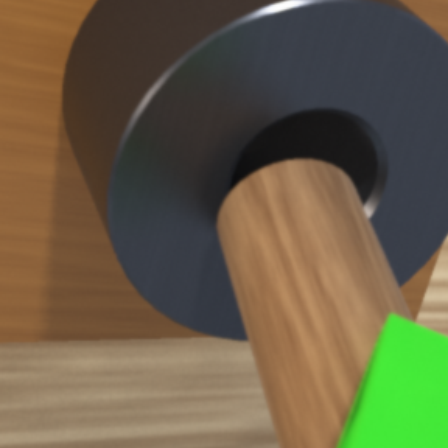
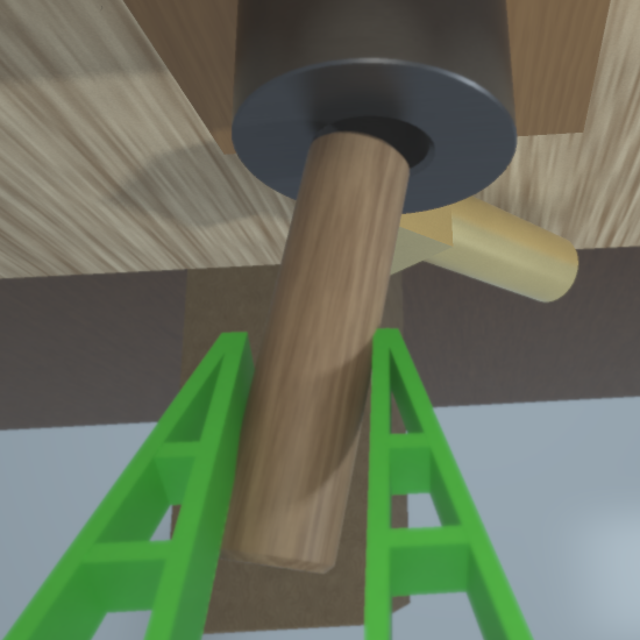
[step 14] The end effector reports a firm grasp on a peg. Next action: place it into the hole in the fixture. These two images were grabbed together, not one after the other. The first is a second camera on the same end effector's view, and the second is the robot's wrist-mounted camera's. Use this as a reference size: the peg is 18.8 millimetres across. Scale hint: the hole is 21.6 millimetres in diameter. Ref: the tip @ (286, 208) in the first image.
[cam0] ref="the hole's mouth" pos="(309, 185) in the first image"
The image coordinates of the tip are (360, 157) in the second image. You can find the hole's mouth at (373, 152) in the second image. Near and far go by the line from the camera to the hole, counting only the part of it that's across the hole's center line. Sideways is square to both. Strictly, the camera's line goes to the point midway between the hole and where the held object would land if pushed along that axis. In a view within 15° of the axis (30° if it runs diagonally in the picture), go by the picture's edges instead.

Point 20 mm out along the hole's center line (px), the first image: (365, 261)
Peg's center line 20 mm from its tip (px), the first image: (325, 314)
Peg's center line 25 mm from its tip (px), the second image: (334, 279)
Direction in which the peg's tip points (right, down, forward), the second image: [0.14, -0.93, 0.33]
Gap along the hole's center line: 3.5 mm
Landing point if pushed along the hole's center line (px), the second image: (360, 140)
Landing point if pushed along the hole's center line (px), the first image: (277, 195)
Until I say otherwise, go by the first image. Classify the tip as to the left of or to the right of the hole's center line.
Left
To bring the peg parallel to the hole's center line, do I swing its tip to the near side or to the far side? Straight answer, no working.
Far side
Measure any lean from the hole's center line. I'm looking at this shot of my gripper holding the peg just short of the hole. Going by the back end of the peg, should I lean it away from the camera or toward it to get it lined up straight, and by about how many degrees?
Toward the camera, 6°
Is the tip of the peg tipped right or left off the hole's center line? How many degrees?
9° right
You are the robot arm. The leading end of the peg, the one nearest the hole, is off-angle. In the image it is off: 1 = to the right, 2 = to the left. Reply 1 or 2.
1
